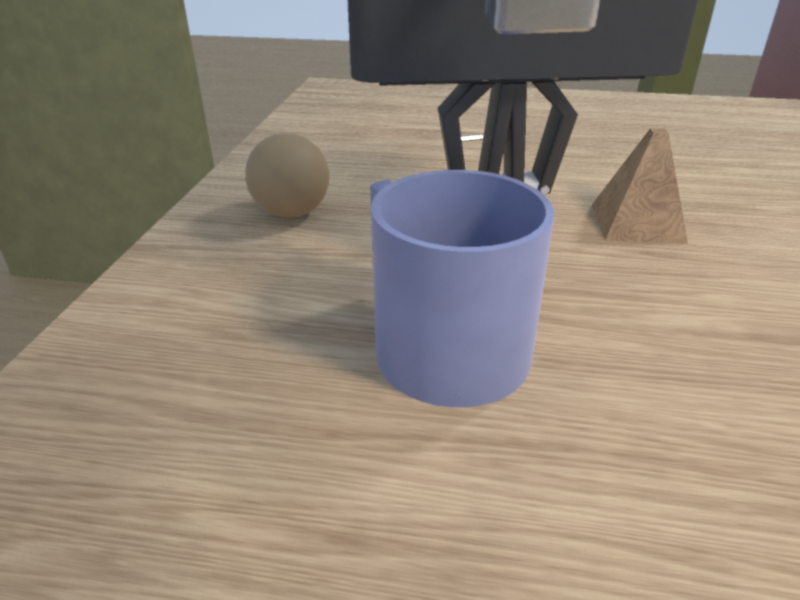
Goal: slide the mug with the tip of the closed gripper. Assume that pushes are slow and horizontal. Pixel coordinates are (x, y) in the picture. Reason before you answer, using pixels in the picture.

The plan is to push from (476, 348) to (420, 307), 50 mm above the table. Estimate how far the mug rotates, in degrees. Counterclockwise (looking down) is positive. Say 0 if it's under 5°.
Center of mass: (449, 290)
Looking along the push, its line passes 33 mm left of the center of mass.
Pushing on the left turns it clockwise.
Answer: -11
